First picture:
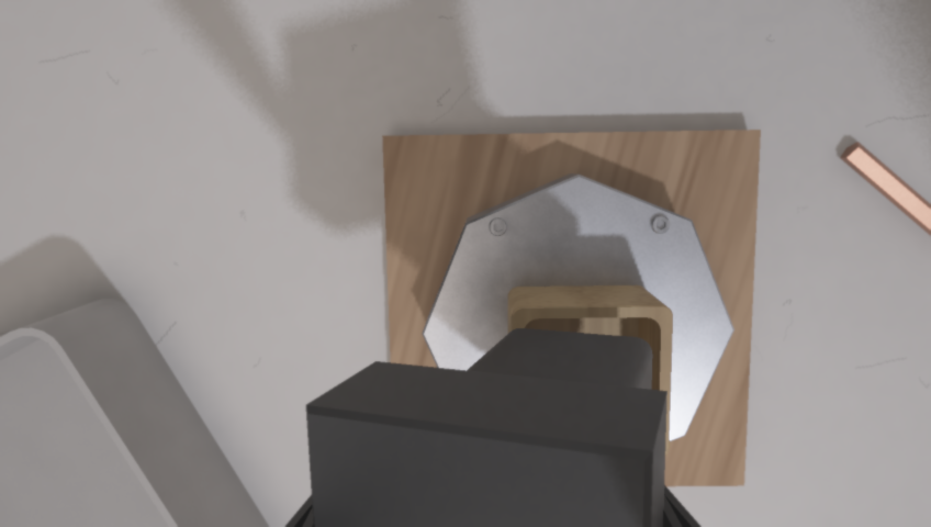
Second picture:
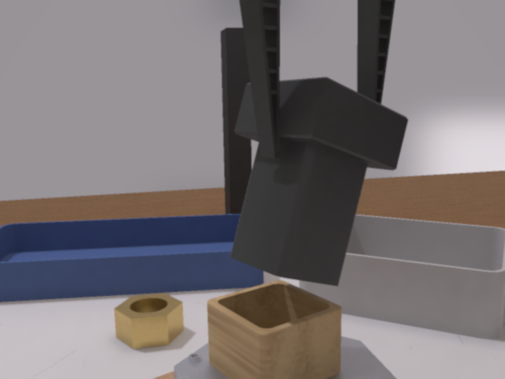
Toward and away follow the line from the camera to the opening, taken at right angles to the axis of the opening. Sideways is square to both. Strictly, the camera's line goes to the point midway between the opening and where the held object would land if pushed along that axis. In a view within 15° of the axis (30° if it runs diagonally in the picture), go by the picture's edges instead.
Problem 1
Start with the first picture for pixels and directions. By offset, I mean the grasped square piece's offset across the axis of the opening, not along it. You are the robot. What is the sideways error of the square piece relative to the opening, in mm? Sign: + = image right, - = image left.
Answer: -5.8 mm
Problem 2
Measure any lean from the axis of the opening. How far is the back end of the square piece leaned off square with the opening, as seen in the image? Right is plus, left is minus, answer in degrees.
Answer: -18°
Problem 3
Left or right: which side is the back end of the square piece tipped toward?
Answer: Left
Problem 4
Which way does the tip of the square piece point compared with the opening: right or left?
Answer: Right
